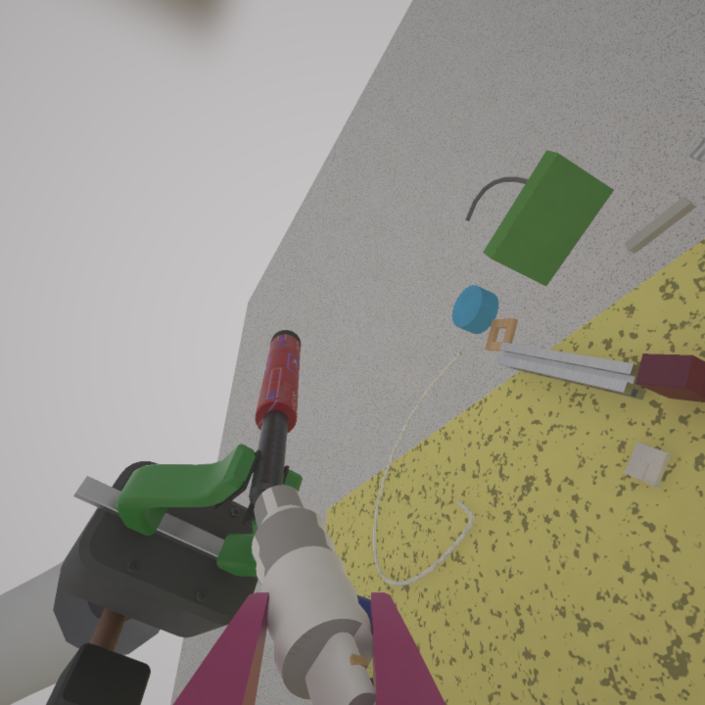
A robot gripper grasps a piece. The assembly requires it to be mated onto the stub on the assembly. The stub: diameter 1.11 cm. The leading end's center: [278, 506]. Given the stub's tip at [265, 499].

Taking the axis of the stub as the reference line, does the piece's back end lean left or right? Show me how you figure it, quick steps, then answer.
Leading end at [278, 506]
50 mm back along its center line: [317, 621]
If it were straight, that would be at [265, 649]
The difference has a component of 48.3 px right
At about 4.28 px/mm, that's 48.3 / 4.28 = 11.3 mm
Its back end leans asin(11.3 / 50) = 13° that way, so its leading end points left
Answer: right

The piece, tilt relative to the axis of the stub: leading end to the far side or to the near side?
far side

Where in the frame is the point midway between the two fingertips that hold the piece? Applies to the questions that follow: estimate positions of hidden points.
[320, 599]

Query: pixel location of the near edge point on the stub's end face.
[266, 489]

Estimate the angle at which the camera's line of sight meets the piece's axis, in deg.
34

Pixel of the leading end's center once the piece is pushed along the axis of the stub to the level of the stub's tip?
[279, 499]

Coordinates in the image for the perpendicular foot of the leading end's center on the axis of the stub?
[264, 506]
